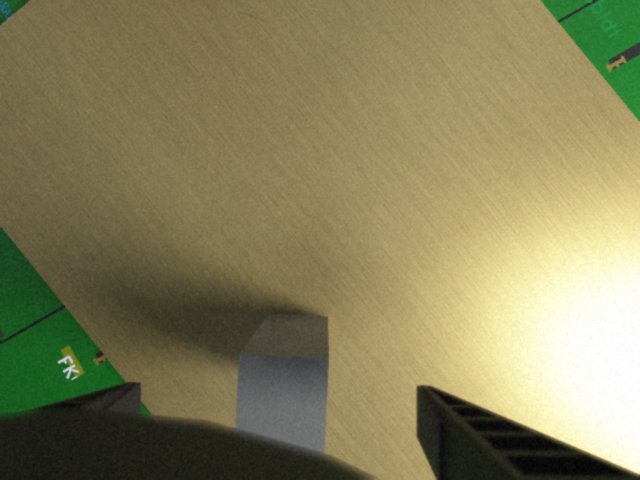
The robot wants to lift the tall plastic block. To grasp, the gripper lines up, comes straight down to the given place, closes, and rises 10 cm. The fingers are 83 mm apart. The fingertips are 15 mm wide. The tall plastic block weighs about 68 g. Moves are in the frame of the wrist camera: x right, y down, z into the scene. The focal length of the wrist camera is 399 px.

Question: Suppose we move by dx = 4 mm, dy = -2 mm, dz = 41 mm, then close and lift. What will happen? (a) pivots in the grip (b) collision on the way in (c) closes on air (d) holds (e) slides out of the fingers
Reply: d

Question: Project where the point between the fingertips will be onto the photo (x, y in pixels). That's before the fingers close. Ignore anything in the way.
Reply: (299, 361)

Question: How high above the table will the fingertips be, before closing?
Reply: 50 mm

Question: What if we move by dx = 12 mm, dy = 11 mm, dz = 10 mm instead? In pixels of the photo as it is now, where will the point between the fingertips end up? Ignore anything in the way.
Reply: (317, 430)

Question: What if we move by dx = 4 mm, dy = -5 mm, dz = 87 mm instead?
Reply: (303, 329)

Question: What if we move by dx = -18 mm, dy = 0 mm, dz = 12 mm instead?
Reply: (228, 394)
